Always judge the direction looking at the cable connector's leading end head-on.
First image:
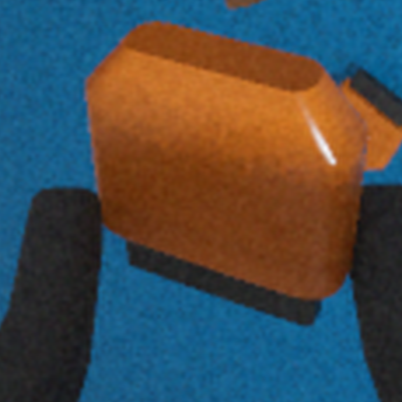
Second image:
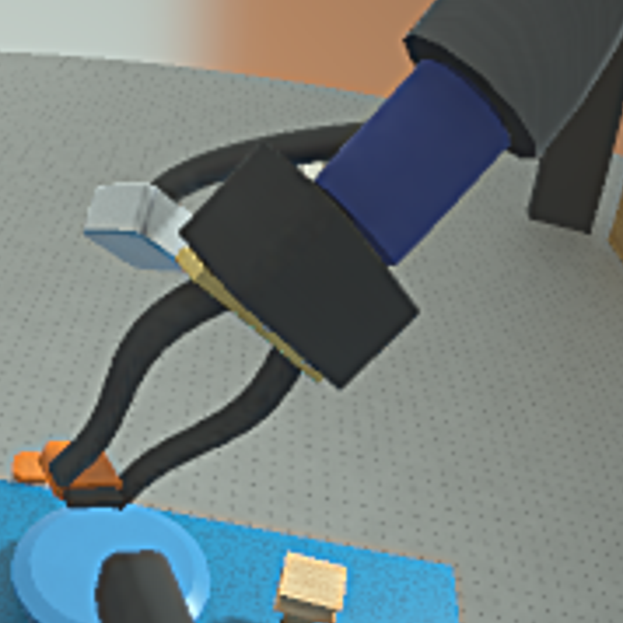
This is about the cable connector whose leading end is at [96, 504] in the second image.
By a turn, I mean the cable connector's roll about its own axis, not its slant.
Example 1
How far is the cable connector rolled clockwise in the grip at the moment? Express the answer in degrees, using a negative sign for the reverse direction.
-26
